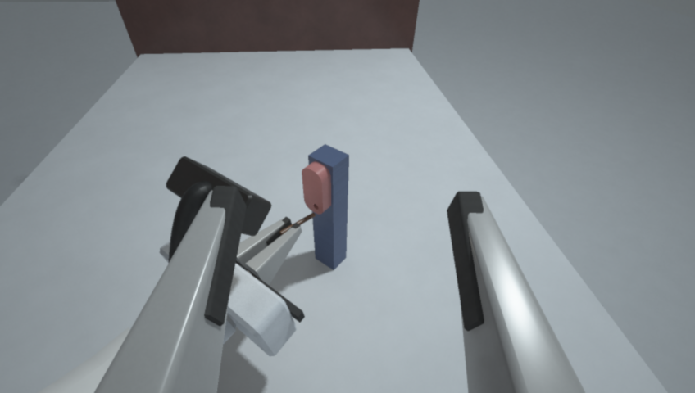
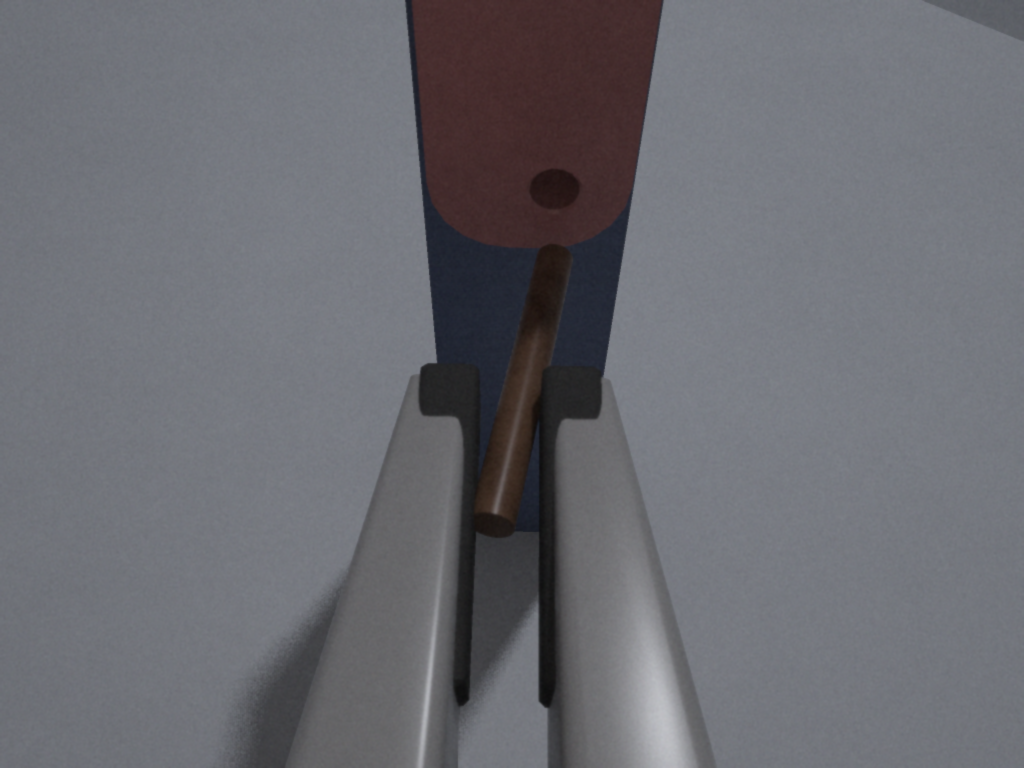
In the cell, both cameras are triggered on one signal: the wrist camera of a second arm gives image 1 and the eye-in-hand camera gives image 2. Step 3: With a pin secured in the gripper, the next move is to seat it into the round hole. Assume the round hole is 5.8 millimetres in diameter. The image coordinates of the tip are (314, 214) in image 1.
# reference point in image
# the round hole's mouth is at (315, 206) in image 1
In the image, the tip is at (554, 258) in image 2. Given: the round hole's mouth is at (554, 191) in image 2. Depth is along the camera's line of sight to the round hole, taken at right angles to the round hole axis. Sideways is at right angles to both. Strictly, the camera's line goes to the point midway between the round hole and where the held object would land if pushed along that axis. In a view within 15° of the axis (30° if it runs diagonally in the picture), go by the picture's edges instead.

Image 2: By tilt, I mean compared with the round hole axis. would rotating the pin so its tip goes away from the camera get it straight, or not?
no
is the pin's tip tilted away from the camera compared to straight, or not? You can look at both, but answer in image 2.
yes
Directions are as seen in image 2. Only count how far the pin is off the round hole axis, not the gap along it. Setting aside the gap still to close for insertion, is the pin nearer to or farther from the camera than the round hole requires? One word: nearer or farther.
farther
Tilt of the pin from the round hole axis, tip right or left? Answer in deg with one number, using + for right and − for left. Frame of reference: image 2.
9.9
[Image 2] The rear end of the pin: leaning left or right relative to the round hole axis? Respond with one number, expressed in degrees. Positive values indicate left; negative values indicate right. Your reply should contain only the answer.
9.9
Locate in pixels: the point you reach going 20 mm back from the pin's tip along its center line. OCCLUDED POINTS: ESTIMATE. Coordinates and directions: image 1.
(296, 224)
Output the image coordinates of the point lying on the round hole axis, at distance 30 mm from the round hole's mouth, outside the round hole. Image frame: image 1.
(293, 225)
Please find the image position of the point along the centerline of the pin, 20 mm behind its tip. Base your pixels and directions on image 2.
(525, 383)
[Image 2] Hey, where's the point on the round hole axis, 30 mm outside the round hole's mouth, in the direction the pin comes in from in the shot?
(560, 397)
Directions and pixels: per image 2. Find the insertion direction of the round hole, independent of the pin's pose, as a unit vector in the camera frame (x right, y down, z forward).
[0.02, -0.78, 0.62]
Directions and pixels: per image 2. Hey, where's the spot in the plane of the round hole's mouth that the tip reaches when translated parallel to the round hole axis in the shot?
(554, 239)
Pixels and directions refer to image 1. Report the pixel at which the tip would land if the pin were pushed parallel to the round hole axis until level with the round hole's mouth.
(316, 212)
